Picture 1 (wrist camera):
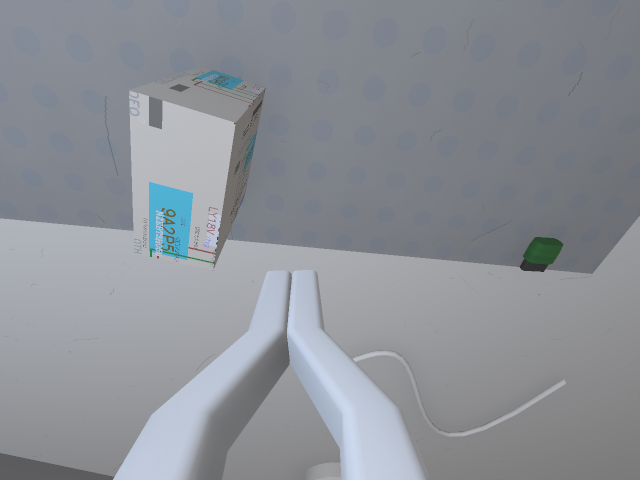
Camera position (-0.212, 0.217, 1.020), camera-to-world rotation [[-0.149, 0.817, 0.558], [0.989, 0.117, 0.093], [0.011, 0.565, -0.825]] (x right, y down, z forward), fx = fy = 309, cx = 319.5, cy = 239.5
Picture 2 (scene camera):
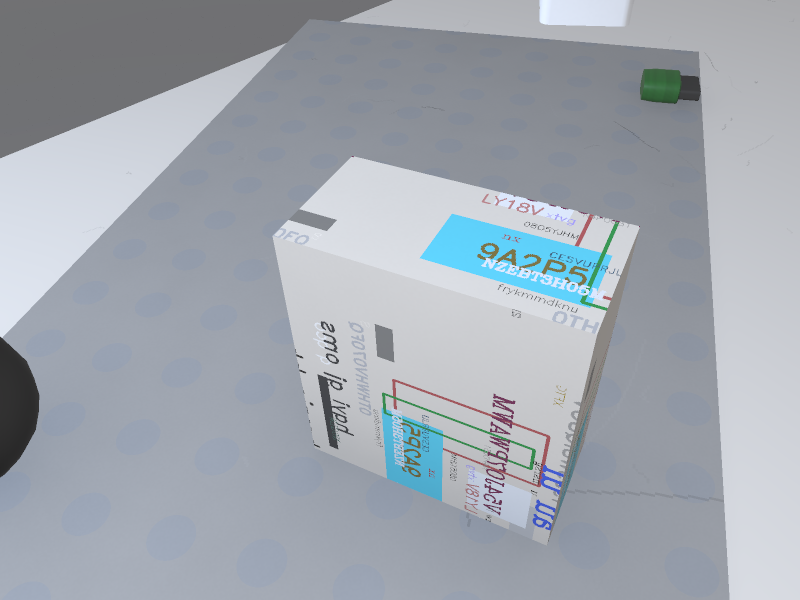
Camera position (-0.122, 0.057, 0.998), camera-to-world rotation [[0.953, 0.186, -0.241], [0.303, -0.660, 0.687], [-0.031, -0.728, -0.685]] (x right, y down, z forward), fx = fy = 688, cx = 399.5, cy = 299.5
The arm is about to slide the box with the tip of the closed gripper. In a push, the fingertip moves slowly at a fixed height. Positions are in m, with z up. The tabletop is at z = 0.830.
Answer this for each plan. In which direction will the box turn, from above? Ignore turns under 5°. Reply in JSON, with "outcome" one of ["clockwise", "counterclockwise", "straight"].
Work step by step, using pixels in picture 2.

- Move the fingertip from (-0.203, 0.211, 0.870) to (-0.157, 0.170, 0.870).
Center of mass: (451, 354)
Path: (315, 223) to (417, 349)
Looking along the push, its line passes 0.007 m right of the center of mass.
Pushing on the right turns it counterclockwise.
Answer: {"outcome": "counterclockwise"}
